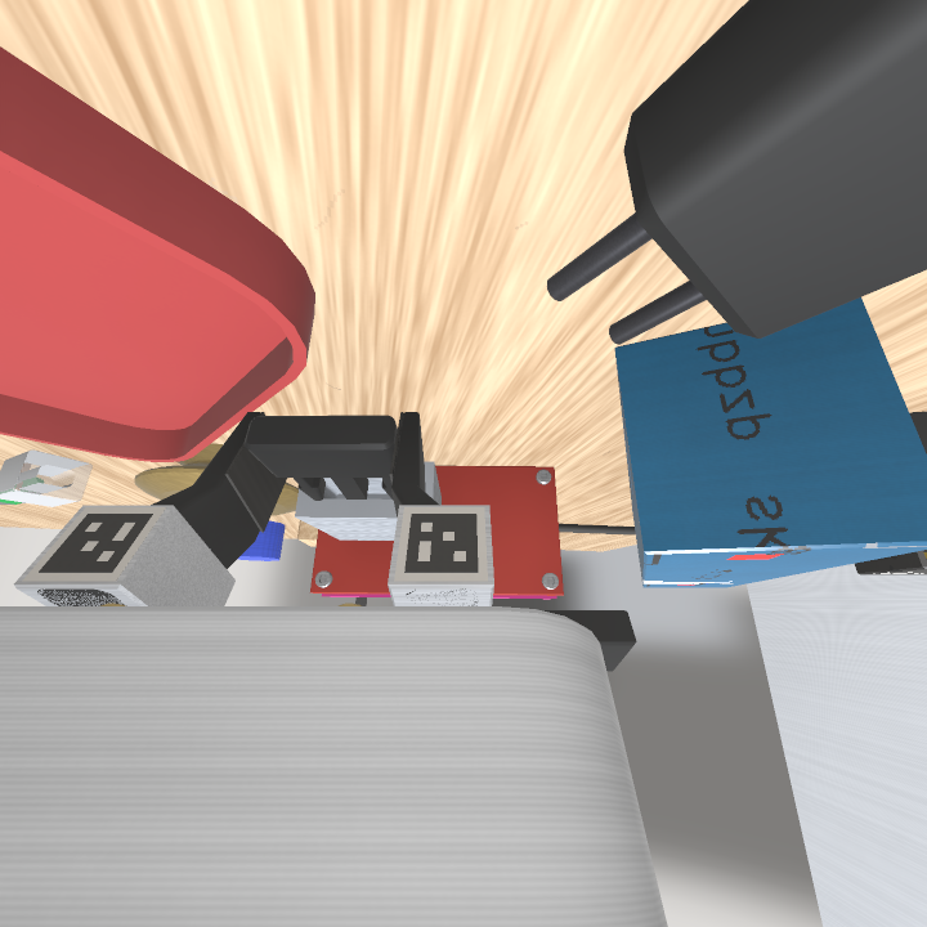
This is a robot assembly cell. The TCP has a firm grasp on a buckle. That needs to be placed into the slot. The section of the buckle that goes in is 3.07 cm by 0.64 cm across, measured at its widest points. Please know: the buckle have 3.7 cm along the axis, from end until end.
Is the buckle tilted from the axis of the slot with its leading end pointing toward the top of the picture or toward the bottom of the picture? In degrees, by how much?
7 degrees down
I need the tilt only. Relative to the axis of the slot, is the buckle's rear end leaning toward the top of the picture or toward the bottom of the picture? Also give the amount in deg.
7 degrees up
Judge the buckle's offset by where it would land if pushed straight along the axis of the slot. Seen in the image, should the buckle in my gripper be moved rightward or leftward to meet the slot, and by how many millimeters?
Rightward, 1.8 mm
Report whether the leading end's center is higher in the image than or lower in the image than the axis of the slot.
lower
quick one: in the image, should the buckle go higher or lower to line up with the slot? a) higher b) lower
a
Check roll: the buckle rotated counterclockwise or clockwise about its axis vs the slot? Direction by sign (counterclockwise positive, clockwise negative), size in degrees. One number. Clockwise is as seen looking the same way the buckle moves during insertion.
0
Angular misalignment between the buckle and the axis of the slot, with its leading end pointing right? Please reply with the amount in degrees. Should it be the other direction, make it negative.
1
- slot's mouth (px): [366, 488]
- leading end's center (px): [358, 490]
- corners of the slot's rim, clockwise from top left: [319, 478], [415, 478], [414, 499], [316, 498]
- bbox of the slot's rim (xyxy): [316, 478, 415, 499]
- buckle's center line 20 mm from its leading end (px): [340, 462]
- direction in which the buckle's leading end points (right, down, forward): [0.01, 0.45, 0.89]
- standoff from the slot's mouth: 2.2 mm
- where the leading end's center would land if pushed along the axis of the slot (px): [360, 492]
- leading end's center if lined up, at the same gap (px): [364, 486]
